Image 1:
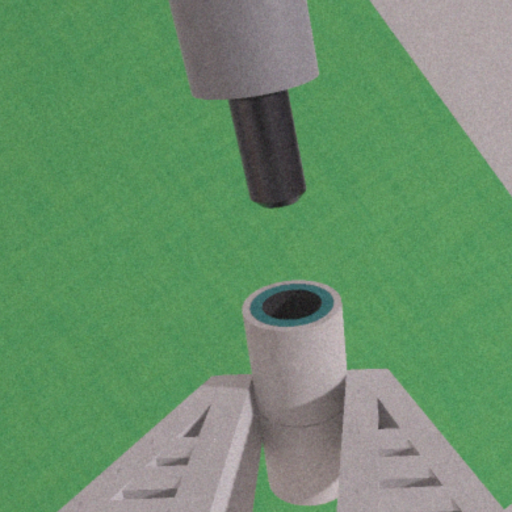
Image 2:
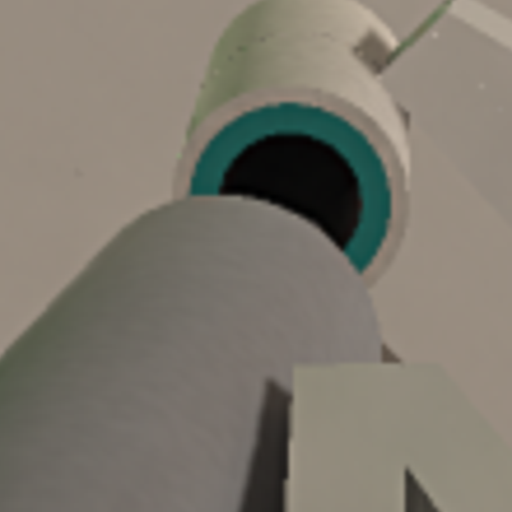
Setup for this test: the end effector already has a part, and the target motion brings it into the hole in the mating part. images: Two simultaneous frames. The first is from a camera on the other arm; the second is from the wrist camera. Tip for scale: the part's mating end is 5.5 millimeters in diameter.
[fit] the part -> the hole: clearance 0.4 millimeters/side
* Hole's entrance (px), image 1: x=292, y=304
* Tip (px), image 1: x=279, y=201
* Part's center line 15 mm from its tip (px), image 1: x=245, y=35
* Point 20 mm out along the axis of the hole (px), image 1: x=269, y=112
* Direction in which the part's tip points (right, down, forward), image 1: [0.13, 0.85, 0.51]
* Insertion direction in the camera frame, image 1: [0.02, 0.80, 0.59]
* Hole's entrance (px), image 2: x=290, y=202
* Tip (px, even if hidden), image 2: x=280, y=272
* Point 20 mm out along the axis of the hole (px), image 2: x=270, y=331
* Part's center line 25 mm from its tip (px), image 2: x=140, y=470
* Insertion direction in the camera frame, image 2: [0.00, -0.32, 0.95]
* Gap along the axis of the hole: 11 mm
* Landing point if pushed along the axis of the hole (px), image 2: x=290, y=203
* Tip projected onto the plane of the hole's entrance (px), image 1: x=292, y=304
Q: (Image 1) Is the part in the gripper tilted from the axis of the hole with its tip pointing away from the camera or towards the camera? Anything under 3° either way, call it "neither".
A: Towards
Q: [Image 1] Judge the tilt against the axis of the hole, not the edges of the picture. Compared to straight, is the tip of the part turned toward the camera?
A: Yes
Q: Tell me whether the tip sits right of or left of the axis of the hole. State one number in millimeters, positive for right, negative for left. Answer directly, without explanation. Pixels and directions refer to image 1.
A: 0
